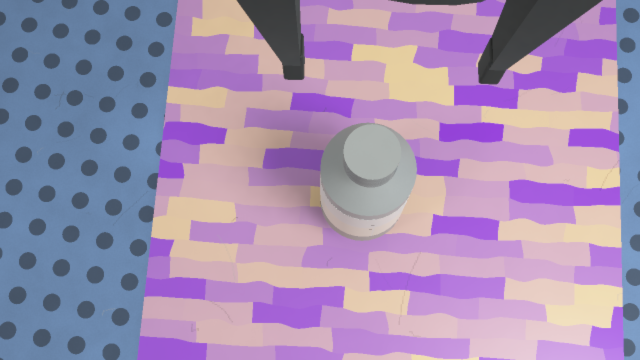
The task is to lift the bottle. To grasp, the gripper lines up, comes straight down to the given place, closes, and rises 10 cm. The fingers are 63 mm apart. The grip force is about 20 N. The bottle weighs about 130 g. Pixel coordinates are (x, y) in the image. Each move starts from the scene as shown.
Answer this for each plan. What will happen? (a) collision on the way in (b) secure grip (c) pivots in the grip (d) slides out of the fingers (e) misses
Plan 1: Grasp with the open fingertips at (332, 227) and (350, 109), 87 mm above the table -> d
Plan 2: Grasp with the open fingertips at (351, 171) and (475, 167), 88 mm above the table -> a
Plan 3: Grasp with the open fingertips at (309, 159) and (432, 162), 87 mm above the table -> b
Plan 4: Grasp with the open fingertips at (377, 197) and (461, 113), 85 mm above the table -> a
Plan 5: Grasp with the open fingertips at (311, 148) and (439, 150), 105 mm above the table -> b
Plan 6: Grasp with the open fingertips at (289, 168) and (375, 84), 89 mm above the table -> e
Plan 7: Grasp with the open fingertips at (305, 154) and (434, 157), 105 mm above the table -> b
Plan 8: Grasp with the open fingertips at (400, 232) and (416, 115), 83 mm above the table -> d
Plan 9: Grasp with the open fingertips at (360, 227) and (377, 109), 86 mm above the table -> b
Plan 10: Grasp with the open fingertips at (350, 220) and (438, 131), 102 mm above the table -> d
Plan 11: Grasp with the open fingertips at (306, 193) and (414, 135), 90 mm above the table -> b
